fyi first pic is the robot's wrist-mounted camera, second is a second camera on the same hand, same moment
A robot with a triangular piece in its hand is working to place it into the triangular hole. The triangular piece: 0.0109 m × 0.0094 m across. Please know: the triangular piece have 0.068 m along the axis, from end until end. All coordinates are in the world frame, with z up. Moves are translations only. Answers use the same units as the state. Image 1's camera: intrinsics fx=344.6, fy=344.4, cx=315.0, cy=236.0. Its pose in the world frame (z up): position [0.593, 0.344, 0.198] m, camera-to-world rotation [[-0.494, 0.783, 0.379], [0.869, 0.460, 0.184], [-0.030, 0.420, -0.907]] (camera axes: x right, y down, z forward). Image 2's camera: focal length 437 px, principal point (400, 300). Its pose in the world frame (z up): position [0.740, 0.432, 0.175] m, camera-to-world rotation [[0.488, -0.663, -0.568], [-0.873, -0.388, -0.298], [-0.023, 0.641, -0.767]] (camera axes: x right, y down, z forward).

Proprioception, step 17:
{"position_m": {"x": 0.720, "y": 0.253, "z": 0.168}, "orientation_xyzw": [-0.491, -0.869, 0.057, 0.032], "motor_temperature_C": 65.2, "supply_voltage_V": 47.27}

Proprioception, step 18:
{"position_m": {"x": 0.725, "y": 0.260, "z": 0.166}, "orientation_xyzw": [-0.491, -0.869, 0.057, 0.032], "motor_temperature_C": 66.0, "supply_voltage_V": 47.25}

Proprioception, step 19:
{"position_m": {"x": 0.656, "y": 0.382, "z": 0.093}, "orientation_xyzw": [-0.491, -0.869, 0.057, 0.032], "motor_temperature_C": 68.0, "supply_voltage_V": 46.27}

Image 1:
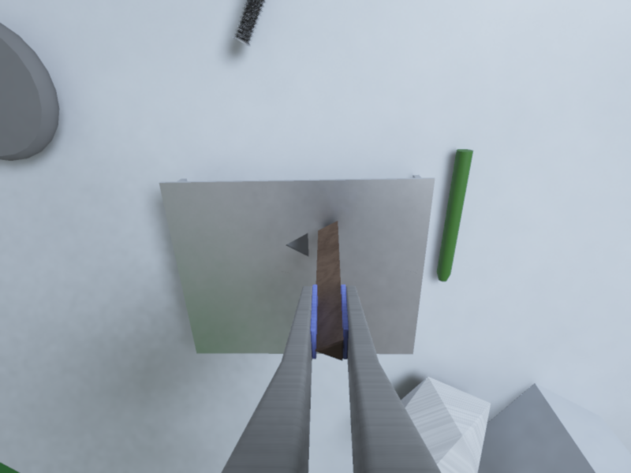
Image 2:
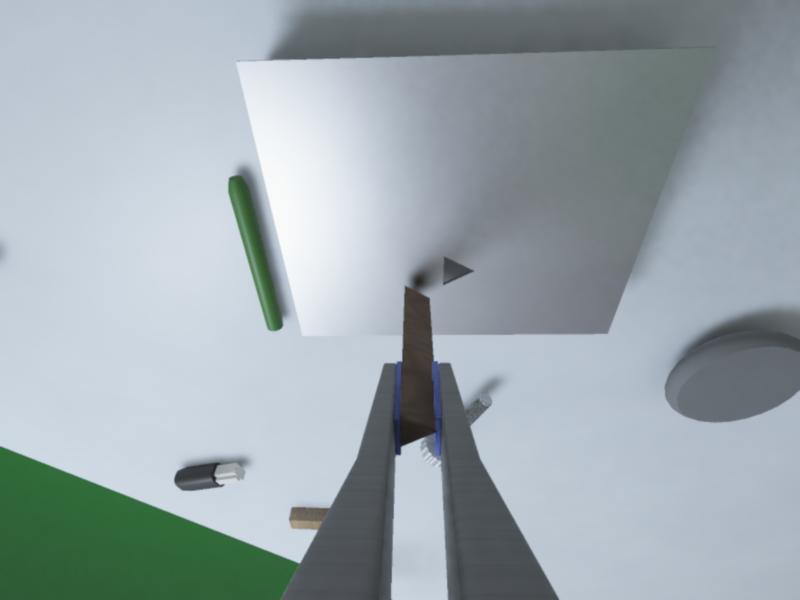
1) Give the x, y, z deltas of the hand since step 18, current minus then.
{"x": -0.069, "y": 0.122, "z": -0.073}
